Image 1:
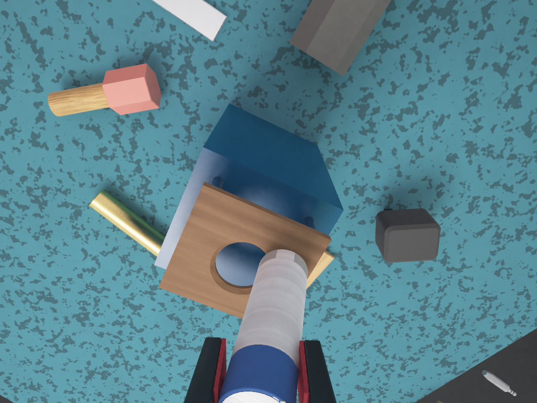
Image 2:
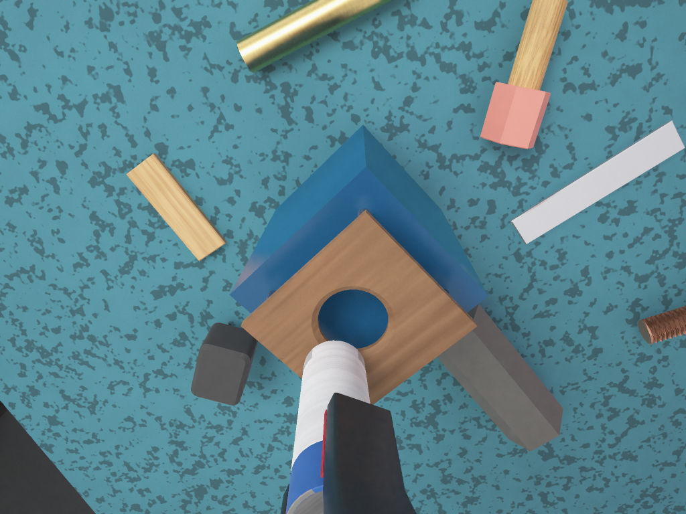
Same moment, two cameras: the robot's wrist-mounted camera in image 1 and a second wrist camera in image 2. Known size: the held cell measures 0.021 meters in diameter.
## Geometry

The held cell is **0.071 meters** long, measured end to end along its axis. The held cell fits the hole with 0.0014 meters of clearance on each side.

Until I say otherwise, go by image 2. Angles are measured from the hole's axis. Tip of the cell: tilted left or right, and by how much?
Left by 2°
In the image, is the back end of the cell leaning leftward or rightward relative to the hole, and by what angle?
Rightward, 2°
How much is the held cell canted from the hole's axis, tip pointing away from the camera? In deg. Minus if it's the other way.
7
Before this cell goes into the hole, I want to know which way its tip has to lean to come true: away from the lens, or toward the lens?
Toward the lens
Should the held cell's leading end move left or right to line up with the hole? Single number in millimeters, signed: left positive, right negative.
-5.5
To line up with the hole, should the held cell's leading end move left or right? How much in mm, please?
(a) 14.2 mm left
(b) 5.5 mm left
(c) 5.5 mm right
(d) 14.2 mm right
c
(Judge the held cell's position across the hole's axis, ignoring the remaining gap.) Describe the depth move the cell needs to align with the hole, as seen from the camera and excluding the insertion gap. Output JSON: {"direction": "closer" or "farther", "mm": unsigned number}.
{"direction": "closer", "mm": 16.8}
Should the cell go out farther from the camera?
No
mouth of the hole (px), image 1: (242, 268)
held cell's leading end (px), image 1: (283, 270)
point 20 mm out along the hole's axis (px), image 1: (238, 297)
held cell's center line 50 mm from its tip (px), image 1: (265, 359)
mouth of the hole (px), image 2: (353, 324)
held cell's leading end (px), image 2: (334, 368)
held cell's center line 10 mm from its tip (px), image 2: (334, 382)
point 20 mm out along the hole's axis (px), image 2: (352, 357)
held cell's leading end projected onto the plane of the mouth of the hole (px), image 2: (334, 365)
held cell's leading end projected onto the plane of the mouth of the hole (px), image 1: (283, 268)
